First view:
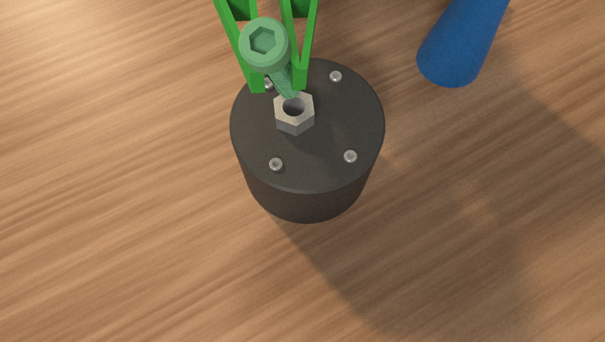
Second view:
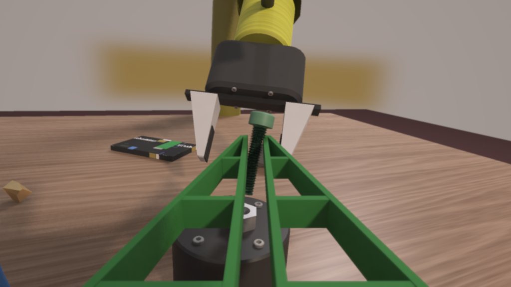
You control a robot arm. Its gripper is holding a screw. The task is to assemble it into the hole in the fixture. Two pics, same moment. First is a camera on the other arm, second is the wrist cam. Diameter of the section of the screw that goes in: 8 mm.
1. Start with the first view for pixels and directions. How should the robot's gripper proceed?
Swing the screw's tail end 8° right and 18° away from the camera, pivoting on its tip. Move the screw 1.2 mm right and 1.1 mm toward the camera. Then guide it straight in.
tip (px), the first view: (289, 88)
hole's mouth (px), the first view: (293, 106)
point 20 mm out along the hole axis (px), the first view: (292, 72)
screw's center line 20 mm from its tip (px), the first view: (278, 68)
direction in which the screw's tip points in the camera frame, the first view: [0.13, 0.06, 0.99]
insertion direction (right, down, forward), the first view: [0.00, 0.38, 0.93]
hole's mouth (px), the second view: (242, 210)
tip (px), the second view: (245, 193)
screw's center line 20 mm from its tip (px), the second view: (254, 154)
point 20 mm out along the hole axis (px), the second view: (243, 174)
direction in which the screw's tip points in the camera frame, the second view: [-0.22, 0.97, -0.03]
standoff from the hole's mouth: 10.1 mm
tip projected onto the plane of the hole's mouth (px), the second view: (244, 211)
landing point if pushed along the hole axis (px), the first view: (290, 104)
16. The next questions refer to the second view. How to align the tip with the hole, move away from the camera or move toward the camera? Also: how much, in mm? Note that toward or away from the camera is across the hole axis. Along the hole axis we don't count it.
away, 1.2 mm
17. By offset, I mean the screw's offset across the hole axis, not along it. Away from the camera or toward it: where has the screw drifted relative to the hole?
Toward it
